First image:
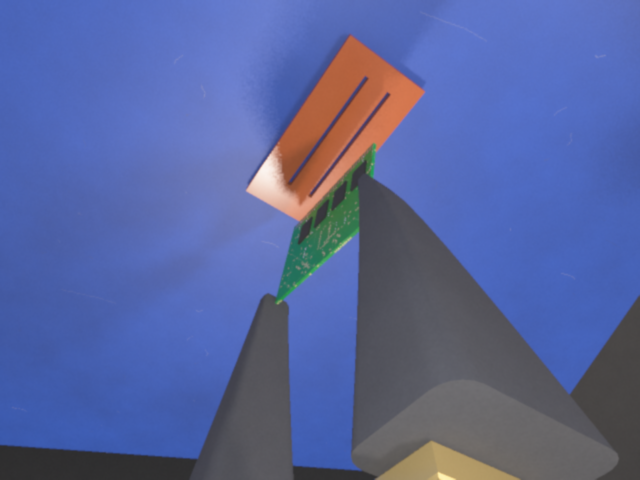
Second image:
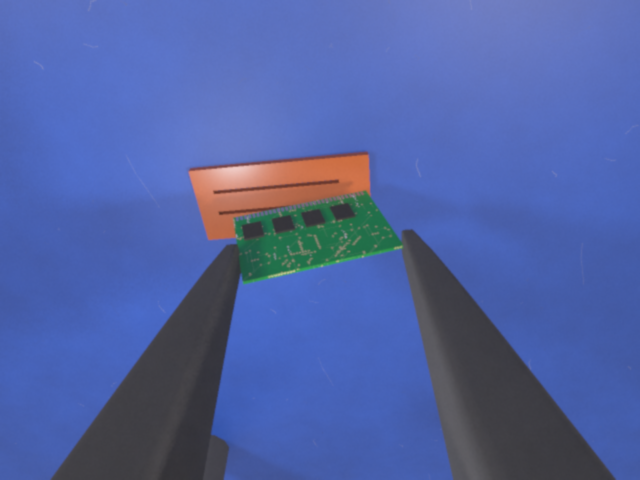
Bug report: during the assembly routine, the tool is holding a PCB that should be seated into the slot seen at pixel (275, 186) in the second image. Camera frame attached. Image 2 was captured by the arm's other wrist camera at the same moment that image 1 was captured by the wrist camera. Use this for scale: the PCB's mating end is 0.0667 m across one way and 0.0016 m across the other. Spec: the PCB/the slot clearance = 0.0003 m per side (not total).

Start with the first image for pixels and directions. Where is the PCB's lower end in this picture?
(331, 189)

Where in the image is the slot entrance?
(346, 148)

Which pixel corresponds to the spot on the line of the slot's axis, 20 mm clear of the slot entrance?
(348, 166)

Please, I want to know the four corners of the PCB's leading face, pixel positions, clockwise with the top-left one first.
(371, 144), (374, 146), (298, 227), (295, 225)

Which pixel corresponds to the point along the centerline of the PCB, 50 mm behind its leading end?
(316, 267)

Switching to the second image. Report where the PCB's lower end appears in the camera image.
(300, 204)

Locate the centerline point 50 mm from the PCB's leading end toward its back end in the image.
(325, 264)

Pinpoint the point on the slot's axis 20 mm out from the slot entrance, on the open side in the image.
(272, 206)

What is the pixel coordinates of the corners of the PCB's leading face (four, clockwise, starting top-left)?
(235, 216), (363, 190), (363, 193), (235, 219)

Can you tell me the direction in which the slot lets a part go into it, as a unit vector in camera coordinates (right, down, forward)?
[0.00, -0.57, 0.82]

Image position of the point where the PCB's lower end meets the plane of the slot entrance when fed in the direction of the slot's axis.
(302, 184)

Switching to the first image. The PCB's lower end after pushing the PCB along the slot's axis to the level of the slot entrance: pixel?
(330, 169)

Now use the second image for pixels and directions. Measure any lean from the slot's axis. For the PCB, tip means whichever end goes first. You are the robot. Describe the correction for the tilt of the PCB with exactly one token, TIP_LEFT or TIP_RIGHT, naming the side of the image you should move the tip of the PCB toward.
TIP_RIGHT

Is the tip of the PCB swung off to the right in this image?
No.

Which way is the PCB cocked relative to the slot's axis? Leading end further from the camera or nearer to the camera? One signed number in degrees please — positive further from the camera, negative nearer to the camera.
3

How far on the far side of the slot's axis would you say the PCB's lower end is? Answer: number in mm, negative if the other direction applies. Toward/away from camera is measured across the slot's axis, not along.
-3.5

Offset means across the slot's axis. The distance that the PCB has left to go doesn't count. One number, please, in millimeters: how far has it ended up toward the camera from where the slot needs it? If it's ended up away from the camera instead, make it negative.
+3.5 mm

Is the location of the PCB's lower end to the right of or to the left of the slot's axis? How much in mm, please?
Right, 13.7 mm

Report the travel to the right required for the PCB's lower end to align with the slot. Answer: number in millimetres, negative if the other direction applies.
-13.7

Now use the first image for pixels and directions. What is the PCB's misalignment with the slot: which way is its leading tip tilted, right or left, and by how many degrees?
Right, 9 degrees

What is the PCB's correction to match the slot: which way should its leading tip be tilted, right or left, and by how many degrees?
Left, 9 degrees
